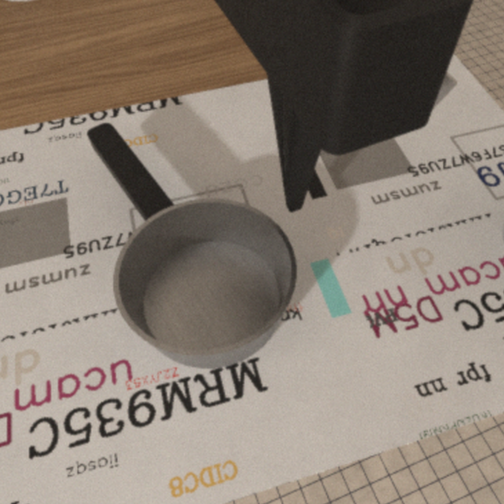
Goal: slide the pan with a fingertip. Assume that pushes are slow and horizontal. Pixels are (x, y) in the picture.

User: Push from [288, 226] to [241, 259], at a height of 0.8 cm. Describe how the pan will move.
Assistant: It slides along with almost no turn.
